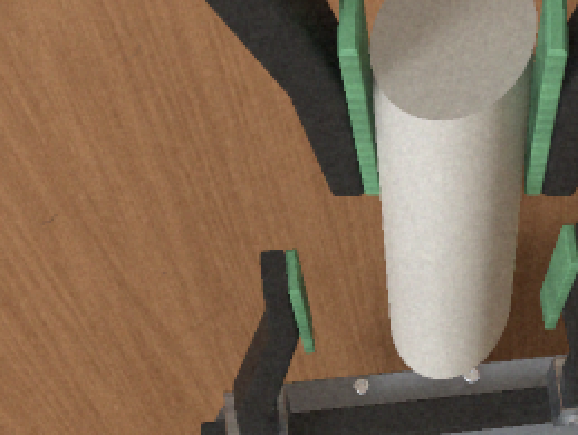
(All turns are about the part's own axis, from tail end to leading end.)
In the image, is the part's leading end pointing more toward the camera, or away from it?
away

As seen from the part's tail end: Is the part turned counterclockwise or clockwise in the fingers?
clockwise

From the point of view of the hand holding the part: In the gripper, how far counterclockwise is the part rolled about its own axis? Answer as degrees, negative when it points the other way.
-11

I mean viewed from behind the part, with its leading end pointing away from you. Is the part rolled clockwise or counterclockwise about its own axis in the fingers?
clockwise

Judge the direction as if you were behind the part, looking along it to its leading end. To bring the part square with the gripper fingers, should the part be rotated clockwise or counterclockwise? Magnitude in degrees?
counterclockwise, 11°
